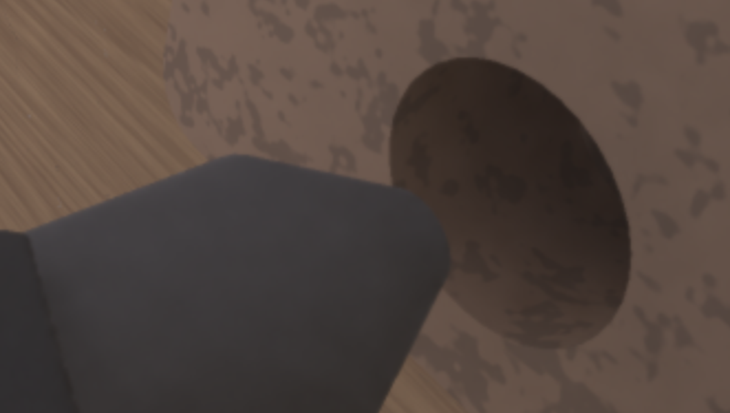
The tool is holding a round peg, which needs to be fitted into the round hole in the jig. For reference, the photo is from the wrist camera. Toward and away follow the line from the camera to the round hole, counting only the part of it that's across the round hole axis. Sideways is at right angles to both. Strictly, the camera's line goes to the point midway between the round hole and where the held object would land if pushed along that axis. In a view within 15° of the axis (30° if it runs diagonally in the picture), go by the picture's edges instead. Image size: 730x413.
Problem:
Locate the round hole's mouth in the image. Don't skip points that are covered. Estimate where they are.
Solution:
[498, 202]

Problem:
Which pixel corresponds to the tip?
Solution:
[411, 237]

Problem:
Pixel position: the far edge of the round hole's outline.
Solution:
[410, 238]

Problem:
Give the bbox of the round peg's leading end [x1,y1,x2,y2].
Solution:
[375, 187, 450, 288]

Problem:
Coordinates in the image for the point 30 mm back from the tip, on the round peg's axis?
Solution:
[163, 347]

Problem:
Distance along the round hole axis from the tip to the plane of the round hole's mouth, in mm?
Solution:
10.4 mm

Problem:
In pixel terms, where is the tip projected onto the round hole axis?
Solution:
[425, 232]

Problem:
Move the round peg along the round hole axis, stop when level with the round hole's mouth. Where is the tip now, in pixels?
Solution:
[484, 208]

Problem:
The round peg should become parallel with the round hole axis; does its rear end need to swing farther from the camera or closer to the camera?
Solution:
closer

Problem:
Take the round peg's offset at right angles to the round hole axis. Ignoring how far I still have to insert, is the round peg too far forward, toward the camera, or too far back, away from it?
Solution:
It's too far back.

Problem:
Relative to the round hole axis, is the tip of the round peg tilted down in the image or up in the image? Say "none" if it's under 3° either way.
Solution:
none
